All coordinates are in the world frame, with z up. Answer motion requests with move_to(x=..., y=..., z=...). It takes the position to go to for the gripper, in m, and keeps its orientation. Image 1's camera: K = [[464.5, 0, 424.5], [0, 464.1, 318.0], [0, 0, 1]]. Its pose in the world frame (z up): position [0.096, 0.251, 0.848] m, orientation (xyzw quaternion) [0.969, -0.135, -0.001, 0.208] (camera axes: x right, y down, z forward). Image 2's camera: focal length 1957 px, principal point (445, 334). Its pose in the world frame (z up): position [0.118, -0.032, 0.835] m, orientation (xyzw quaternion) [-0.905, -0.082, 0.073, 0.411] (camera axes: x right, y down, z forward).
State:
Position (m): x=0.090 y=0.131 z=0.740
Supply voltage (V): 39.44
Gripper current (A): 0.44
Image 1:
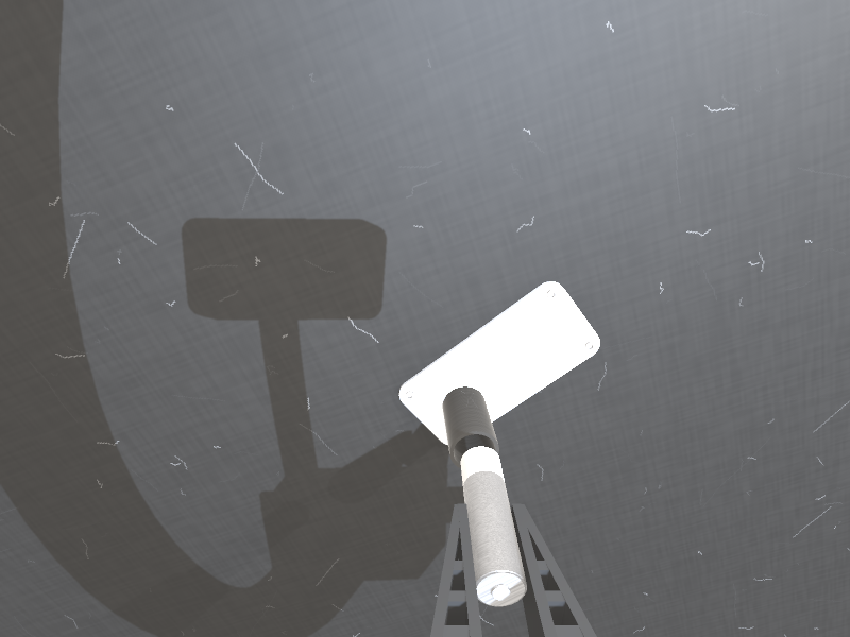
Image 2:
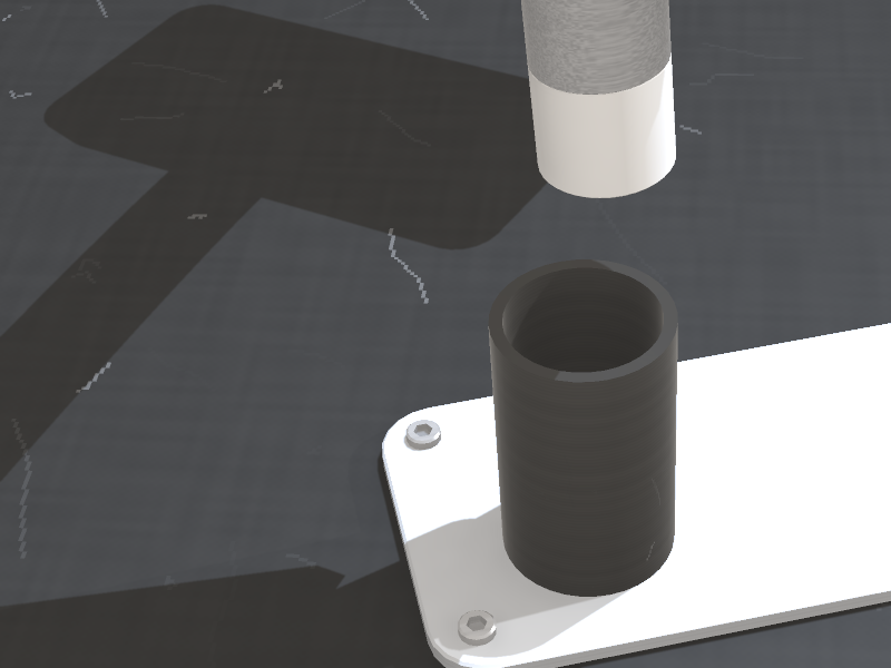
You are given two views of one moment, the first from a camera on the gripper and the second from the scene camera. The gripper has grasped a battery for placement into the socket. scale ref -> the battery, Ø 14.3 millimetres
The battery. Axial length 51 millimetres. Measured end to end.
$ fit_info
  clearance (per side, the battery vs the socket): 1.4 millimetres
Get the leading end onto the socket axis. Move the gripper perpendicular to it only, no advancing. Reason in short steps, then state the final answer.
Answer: Now at x=0.090 y=0.131 z=0.740
Move by x=-0.002 y=-0.008 z=0.000
x: 0.090 - 0.002 = 0.088
y: 0.131 - 0.008 = 0.123
z: 0.740 + 0.000 = 0.740
Answer: move_to(x=0.088, y=0.123, z=0.740)
